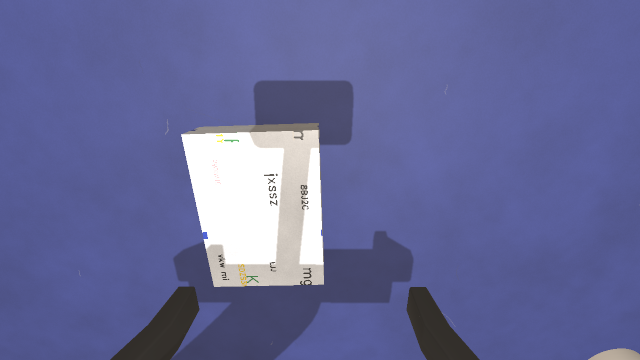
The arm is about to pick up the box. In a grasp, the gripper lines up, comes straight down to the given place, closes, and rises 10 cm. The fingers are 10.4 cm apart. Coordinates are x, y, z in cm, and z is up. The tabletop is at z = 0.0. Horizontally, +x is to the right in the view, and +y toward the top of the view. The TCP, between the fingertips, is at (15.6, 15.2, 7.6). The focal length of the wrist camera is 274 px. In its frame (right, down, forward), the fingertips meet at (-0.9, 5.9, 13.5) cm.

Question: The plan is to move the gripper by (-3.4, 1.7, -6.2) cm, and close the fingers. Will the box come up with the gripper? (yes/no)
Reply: yes

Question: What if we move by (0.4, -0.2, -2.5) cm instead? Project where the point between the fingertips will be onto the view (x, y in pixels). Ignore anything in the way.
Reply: (311, 268)

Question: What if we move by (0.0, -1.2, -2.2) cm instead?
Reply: (305, 286)
